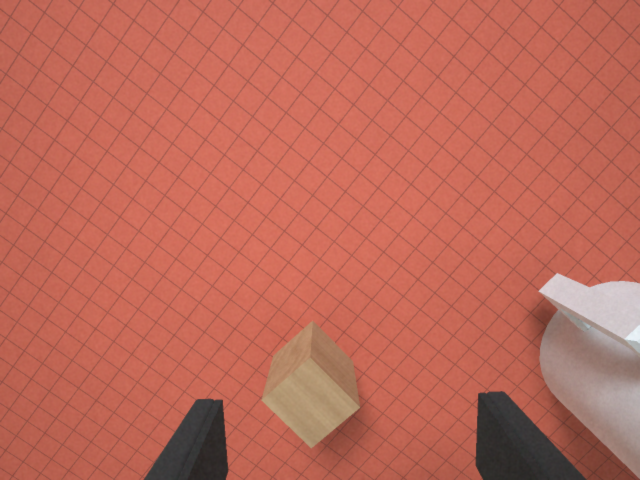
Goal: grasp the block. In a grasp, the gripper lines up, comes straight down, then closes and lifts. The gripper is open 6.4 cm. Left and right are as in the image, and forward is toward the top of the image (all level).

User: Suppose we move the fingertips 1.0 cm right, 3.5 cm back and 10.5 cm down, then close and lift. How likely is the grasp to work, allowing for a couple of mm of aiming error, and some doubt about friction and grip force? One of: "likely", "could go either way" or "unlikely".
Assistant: unlikely

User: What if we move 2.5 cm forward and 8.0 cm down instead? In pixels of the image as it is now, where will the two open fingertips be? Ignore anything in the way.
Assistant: (266, 267) and (411, 262)

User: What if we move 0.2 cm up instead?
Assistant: (224, 439) and (478, 433)

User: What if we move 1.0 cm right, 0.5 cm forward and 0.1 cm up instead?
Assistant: (265, 418) and (519, 411)

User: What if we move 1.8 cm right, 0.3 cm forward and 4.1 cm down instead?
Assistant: (303, 351) and (483, 346)

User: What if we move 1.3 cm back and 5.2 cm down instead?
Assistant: (258, 379) and (423, 375)

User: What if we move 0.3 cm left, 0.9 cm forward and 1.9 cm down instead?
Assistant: (231, 365) and (445, 359)

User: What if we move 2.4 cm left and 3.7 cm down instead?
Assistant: (183, 365) and (367, 360)

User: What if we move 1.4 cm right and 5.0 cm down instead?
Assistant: (294, 350) and (464, 345)
